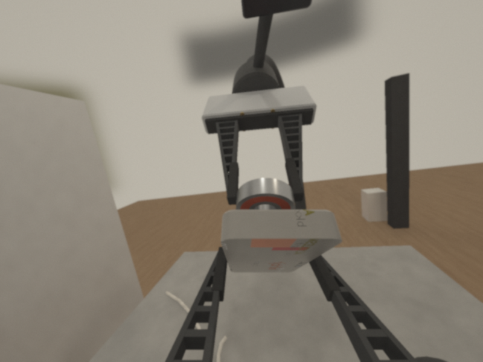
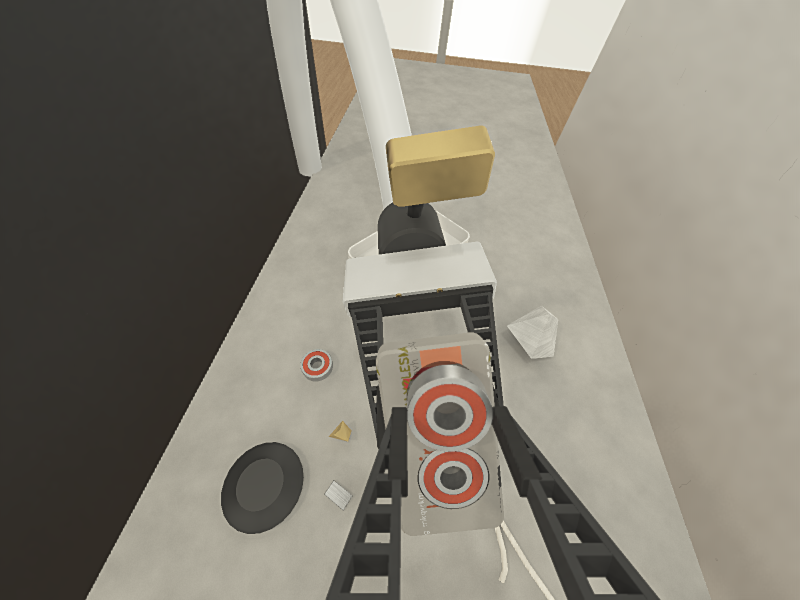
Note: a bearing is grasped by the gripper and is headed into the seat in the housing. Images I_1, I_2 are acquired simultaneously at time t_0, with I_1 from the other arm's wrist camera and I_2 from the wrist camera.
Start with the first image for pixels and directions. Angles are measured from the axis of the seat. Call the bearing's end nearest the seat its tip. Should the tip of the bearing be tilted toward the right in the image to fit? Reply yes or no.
yes
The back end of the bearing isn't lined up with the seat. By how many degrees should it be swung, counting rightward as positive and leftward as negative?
-2°
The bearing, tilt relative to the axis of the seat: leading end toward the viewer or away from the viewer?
toward
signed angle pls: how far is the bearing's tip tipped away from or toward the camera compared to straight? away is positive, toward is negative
-6°
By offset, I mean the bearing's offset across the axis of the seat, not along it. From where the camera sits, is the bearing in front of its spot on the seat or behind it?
in front
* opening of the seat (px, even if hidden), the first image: [266, 227]
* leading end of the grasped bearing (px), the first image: [265, 210]
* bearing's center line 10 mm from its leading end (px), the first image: [264, 198]
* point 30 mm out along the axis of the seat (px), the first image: [263, 188]
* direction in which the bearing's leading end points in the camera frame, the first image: [-0.05, 0.77, -0.63]
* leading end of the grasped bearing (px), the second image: [446, 400]
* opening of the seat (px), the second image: [443, 396]
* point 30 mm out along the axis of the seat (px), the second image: [452, 429]
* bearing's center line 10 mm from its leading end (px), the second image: [449, 413]
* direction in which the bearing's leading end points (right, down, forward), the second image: [0.05, -0.26, 0.96]
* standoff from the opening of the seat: 10.7 mm
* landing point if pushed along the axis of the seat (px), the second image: [444, 390]
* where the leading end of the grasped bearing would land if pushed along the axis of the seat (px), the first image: [266, 225]
